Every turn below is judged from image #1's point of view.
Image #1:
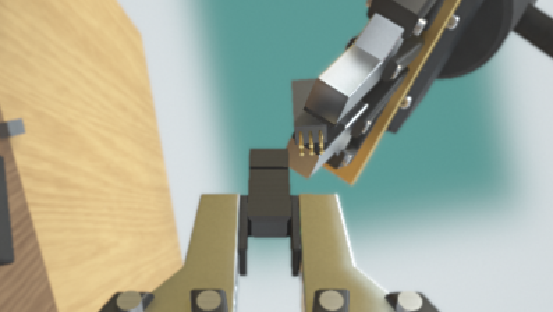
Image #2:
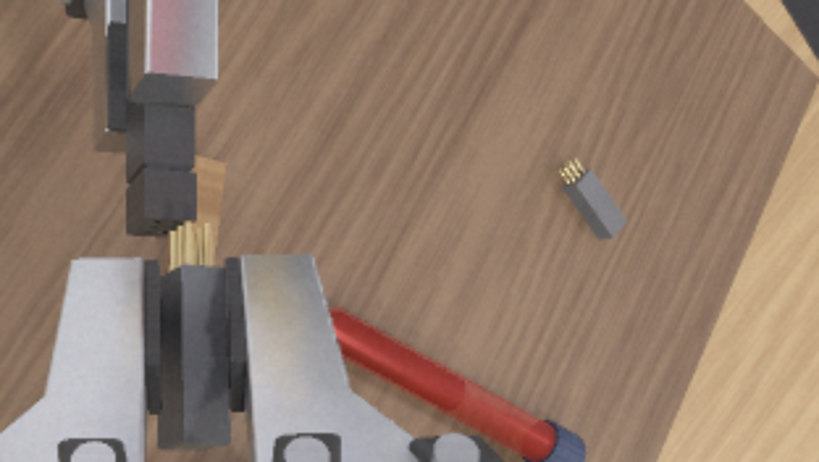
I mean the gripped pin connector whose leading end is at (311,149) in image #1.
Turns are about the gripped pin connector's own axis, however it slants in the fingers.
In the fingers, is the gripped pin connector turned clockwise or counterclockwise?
counterclockwise
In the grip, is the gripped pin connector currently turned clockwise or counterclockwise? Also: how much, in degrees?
23° counterclockwise
